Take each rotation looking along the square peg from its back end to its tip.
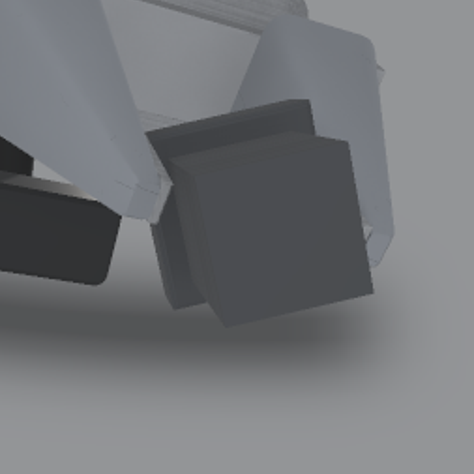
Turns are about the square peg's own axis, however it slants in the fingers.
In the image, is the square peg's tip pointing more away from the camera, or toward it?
toward
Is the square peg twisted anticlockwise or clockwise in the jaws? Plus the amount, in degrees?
clockwise, 26°
